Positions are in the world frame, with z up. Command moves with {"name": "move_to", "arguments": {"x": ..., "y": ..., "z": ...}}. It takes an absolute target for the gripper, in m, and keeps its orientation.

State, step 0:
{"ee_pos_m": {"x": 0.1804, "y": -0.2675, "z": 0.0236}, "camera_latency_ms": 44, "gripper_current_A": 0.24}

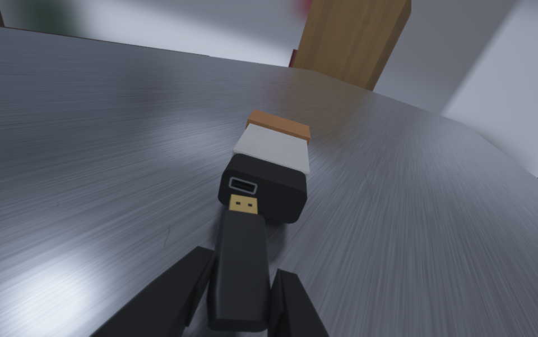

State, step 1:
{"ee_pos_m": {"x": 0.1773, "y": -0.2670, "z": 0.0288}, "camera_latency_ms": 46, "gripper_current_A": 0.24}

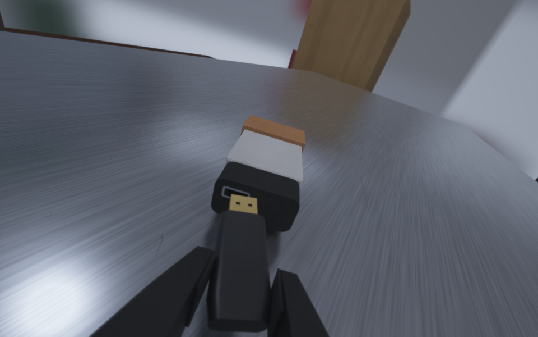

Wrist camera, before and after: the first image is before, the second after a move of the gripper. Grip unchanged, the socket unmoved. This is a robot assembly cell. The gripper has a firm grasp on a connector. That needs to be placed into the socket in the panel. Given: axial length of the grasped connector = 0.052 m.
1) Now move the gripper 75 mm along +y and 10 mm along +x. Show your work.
Now at {"x": 0.1773, "y": -0.2670, "z": 0.0288}
Move by {"x": 0.0100, "y": 0.0750, "z": 0.0000}
x: 0.1773 + 0.0100 = 0.1873
y: -0.2670 + 0.0750 = -0.1920
z: 0.0288 + 0.0000 = 0.0288
Final answer: {"name": "move_to", "arguments": {"x": 0.1873, "y": -0.1920, "z": 0.0288}}
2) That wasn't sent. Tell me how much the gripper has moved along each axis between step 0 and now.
{"x": -0.0031, "y": 0.0005, "z": 0.0052}
